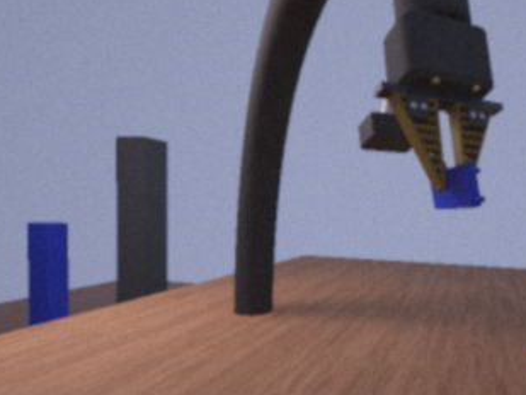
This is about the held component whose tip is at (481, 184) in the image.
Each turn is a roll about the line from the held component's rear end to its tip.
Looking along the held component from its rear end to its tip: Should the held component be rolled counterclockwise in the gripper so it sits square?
Yes
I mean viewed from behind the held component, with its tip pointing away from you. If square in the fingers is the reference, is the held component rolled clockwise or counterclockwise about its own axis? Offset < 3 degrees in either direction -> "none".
Clockwise
